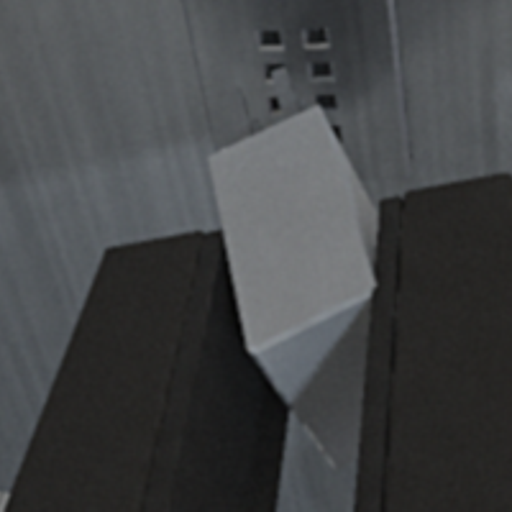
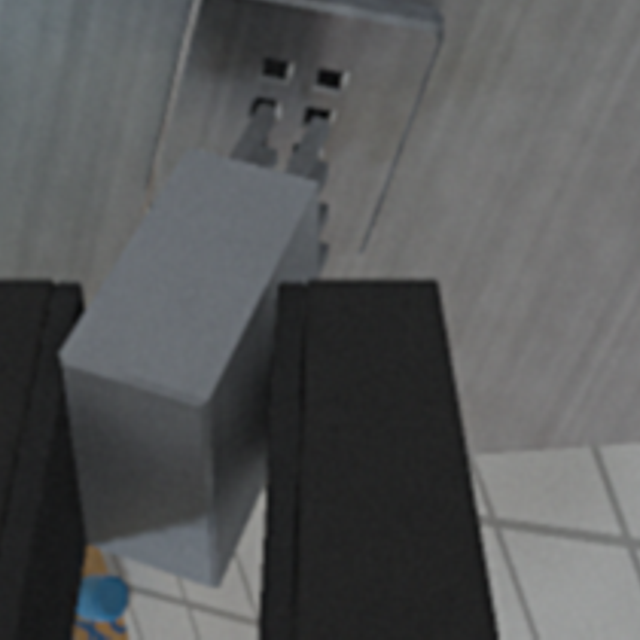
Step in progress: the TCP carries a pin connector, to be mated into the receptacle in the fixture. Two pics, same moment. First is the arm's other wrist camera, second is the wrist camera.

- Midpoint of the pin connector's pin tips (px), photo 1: (283, 128)
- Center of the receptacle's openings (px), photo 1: (300, 88)
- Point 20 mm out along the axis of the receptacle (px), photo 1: (266, 321)
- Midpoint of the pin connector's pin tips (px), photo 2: (295, 181)
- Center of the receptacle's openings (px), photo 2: (285, 132)
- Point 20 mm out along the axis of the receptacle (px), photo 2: (263, 412)
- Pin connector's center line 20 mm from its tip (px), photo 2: (156, 447)
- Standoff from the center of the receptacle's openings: 3.9 mm
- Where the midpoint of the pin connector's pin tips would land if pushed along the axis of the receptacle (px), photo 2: (299, 134)
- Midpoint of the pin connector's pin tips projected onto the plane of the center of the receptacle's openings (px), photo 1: (289, 90)
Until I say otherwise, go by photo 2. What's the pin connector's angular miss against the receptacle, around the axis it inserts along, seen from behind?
14 degrees counterclockwise
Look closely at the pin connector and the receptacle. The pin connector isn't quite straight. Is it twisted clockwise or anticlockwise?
anticlockwise
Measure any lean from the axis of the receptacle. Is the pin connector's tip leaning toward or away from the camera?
It's leaning away from the camera.
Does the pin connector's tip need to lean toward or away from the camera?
It needs to lean toward the camera.
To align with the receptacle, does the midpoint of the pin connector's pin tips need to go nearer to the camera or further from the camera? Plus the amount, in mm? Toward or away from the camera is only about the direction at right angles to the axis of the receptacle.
Nearer, 0.1 mm
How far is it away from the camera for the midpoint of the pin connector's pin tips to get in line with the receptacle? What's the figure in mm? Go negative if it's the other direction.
-0.1
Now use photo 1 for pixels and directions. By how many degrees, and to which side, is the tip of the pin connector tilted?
18° to the left
